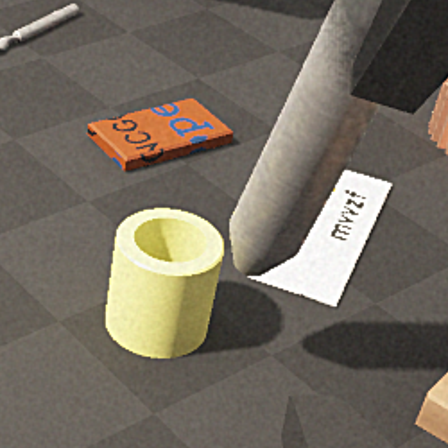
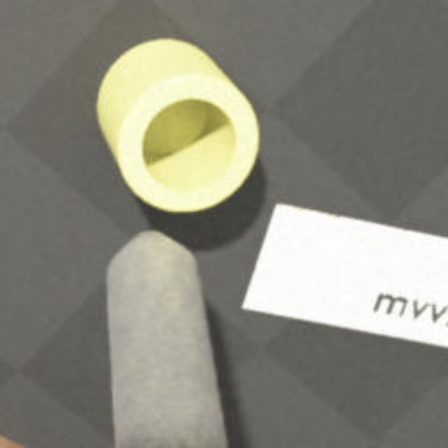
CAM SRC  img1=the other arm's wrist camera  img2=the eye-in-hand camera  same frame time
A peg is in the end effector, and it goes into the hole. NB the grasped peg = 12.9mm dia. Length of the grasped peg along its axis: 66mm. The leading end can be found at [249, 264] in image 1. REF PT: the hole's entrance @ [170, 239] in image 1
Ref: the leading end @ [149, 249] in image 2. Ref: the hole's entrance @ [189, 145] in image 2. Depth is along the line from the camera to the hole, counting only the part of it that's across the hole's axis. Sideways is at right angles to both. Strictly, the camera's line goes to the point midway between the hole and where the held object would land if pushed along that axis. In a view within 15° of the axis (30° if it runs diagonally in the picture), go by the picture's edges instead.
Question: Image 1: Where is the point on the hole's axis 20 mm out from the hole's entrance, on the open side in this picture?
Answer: [186, 146]

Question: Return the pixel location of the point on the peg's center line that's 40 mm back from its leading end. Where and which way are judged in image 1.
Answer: [341, 85]

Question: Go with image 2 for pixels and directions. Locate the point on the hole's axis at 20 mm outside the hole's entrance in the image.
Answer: [220, 193]

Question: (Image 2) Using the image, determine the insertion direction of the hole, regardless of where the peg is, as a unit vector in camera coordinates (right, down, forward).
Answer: [-0.11, -0.44, 0.89]

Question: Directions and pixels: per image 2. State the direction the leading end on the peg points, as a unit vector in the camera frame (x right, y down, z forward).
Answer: [0.00, -0.59, 0.81]

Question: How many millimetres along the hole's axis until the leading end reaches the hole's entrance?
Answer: 1.7 mm

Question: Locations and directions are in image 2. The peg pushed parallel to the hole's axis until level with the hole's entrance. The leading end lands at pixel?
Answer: [147, 245]

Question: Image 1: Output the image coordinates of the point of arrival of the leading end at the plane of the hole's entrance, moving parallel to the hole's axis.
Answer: [248, 271]

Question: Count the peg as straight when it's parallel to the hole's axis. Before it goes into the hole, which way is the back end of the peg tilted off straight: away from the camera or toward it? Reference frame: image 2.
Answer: The back end is tilted 5° away from the camera.

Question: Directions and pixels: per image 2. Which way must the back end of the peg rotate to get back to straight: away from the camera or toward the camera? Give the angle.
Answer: Toward the camera, 5°

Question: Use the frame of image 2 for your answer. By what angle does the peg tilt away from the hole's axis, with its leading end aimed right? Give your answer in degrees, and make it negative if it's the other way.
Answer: +10

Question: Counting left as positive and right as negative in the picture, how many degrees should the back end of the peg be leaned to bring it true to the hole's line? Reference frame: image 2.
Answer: -10°

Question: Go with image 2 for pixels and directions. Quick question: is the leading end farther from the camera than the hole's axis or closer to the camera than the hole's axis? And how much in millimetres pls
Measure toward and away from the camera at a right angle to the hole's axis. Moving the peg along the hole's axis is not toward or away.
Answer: farther, 10.0 mm

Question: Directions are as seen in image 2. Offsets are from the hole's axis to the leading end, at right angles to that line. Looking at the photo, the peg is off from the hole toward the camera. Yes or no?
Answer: No

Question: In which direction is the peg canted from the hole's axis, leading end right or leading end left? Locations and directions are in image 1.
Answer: left

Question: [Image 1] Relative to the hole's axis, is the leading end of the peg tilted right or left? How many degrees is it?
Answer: left, 10°

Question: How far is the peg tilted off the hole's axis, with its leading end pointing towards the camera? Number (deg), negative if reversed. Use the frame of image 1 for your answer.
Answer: -6

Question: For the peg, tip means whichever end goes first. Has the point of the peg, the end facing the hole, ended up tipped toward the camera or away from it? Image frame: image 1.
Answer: Away from it
